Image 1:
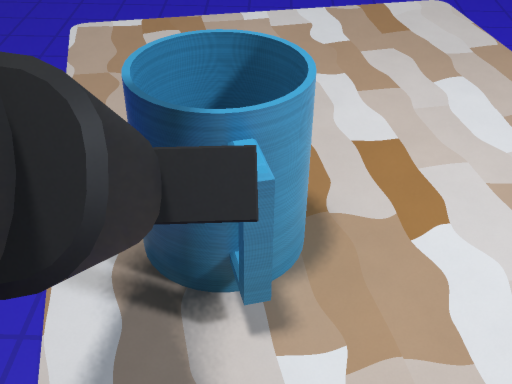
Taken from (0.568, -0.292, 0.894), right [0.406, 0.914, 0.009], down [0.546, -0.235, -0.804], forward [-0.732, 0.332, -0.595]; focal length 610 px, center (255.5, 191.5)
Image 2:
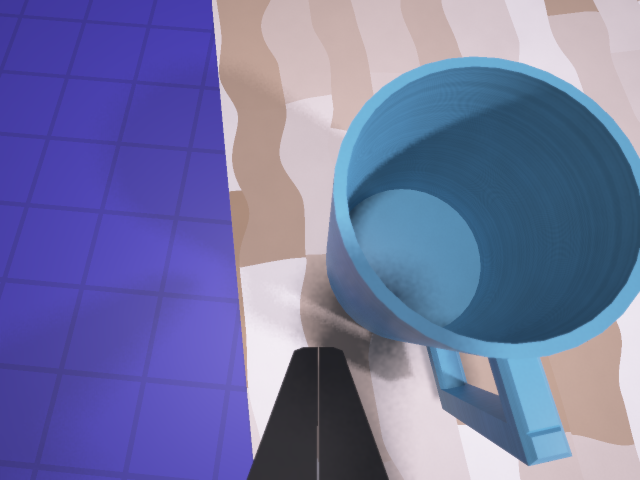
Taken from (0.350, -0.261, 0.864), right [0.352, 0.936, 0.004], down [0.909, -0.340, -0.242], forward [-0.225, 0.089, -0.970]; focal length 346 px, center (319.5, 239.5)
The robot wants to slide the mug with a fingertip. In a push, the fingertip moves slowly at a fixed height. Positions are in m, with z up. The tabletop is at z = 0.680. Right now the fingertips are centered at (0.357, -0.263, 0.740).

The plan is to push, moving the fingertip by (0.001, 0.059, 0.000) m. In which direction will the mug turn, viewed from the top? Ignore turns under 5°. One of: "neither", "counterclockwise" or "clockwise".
counterclockwise

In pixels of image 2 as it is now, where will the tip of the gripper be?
(475, 290)

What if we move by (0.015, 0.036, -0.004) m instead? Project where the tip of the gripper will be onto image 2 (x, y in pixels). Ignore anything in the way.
(428, 352)

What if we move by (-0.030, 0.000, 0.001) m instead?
(289, 268)

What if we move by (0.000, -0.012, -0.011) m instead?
(287, 360)

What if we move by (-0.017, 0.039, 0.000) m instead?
(402, 264)
